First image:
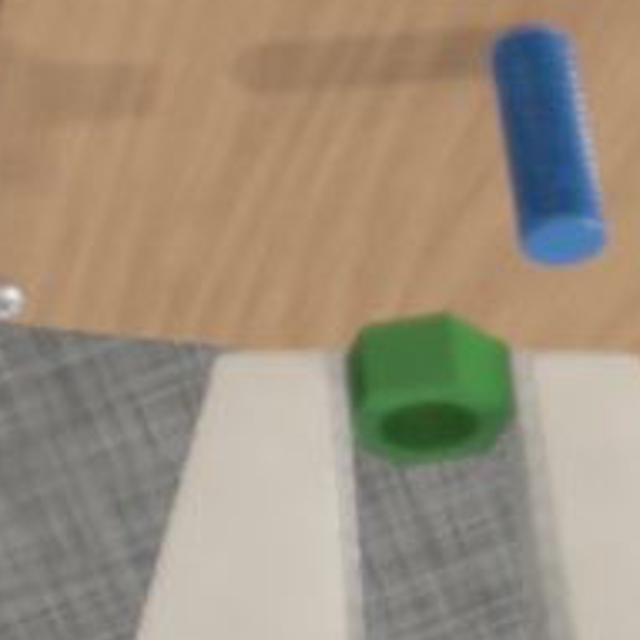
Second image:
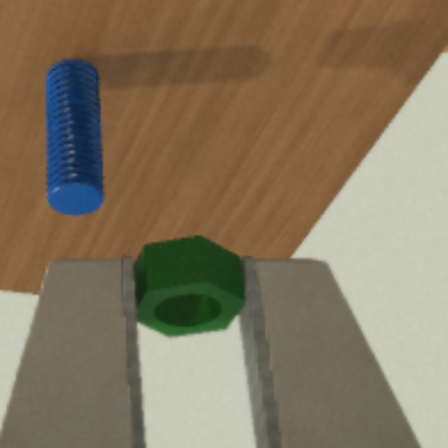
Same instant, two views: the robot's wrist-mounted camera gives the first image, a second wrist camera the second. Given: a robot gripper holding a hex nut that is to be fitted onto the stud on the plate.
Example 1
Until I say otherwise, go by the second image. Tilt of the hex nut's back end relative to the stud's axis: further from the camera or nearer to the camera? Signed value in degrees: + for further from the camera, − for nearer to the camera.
1
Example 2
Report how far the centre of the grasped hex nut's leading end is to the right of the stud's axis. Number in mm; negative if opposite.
10.2
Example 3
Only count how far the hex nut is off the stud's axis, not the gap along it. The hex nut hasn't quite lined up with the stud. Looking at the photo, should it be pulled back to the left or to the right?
It should be pulled back to the left.
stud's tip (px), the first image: [564, 244]
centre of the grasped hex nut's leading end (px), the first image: [421, 353]
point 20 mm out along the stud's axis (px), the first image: [614, 534]
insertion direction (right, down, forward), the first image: [-0.01, -0.76, 0.66]
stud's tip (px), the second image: [75, 200]
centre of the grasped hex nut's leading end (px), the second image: [182, 262]
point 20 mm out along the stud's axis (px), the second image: [81, 387]
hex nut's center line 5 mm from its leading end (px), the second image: [187, 309]
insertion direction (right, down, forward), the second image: [0.01, -0.74, 0.67]
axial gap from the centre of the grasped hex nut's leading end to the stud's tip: 7.6 mm
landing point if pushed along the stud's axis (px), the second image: [176, 197]
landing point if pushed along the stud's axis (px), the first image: [410, 251]
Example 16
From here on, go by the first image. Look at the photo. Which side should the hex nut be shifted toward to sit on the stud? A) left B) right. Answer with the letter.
B
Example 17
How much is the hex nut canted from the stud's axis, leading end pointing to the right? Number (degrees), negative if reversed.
0
